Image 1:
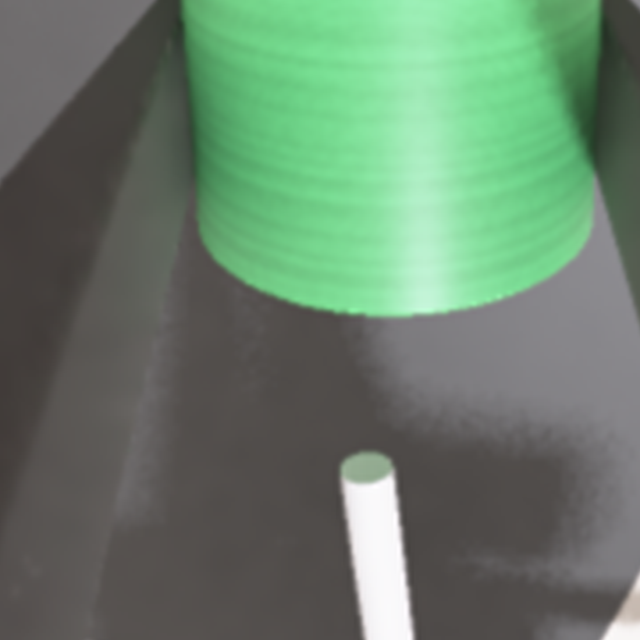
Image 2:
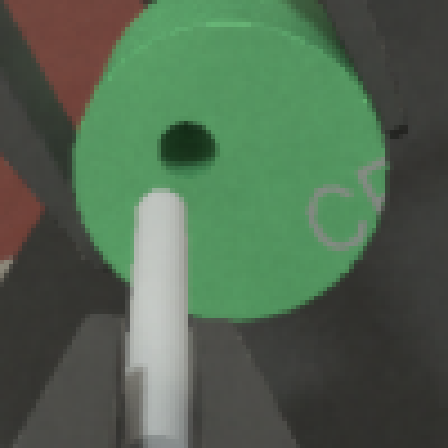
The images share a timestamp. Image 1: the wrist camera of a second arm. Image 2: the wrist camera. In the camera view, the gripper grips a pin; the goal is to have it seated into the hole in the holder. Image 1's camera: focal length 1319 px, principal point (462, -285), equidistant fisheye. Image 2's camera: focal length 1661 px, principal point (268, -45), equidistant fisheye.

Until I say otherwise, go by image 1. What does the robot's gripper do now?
Swing the pin's rear end 3° left, pivoting on its tip. Shift the pin 1.3 mm away from the camera. Then slide it straight in.
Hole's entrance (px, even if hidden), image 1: (363, 237)
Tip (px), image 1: (366, 468)
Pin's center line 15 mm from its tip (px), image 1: (380, 575)
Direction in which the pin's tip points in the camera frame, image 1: [-0.05, -0.99, -0.15]
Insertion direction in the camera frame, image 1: [0.00, -0.99, -0.12]
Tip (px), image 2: (161, 213)
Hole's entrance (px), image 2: (187, 150)
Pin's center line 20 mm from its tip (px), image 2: (159, 289)
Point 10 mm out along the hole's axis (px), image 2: (181, 176)
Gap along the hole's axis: 24.9 mm
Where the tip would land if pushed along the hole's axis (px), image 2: (178, 142)
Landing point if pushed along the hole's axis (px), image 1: (357, 245)
